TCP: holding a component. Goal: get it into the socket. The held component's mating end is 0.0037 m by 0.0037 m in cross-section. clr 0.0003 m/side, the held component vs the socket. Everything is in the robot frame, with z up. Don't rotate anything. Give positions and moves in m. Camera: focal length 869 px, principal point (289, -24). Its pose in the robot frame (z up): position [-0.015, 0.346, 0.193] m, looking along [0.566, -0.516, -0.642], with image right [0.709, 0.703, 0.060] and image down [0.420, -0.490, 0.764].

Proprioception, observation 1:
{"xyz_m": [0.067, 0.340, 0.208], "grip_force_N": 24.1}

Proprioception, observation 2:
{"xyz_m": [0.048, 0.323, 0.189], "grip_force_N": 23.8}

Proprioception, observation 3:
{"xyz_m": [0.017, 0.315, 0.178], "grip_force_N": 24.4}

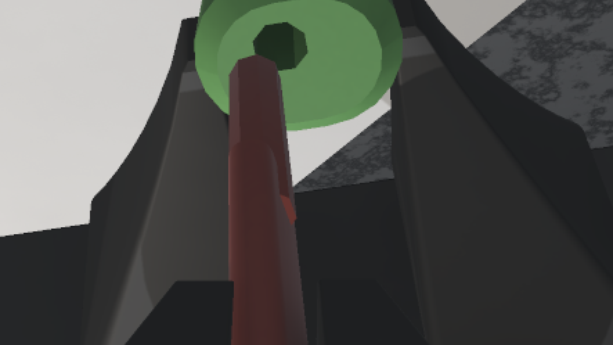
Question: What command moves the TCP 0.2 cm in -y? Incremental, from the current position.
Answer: [0.000, -0.002, 0.000]
